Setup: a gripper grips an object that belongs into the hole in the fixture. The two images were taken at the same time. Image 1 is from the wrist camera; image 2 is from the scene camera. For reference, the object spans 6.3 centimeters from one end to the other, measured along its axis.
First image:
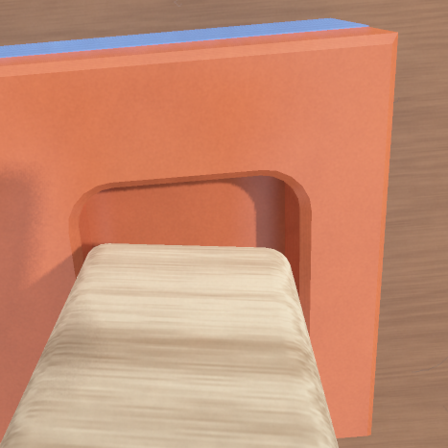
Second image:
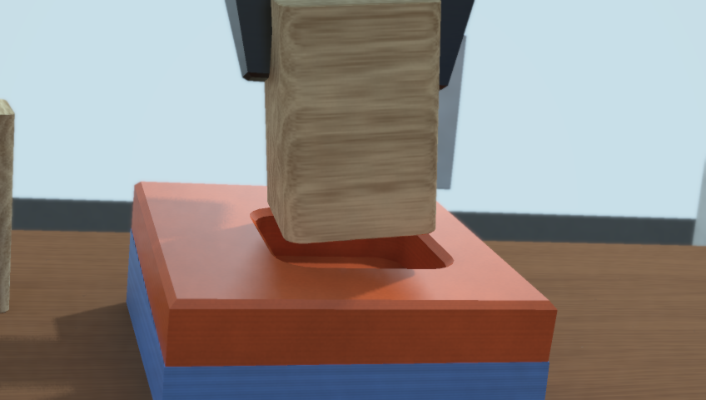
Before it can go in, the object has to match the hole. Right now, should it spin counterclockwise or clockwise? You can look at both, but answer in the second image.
counterclockwise
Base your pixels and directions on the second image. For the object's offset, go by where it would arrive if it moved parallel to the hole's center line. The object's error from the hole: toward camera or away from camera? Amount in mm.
Toward camera, 6 mm.
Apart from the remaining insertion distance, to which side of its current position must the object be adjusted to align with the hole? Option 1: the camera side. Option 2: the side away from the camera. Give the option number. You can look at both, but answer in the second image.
2
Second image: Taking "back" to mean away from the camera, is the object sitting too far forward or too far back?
too far forward
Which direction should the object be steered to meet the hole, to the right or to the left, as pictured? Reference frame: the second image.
It should be steered to the right.
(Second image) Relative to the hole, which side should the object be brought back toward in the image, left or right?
Right
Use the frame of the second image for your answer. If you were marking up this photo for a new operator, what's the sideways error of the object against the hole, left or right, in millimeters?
Left, 1 mm
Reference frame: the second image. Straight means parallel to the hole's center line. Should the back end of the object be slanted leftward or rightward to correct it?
It should be slanted rightward.
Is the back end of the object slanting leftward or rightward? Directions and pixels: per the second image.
It slants leftward.
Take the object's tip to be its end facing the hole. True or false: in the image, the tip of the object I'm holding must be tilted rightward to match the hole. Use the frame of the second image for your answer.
False
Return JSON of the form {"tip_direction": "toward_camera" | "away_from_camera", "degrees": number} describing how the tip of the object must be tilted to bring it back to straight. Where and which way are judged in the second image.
{"tip_direction": "toward_camera", "degrees": 2}
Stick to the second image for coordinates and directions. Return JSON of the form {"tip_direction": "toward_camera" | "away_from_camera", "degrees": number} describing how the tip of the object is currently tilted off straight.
{"tip_direction": "away_from_camera", "degrees": 2}
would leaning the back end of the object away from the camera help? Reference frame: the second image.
yes
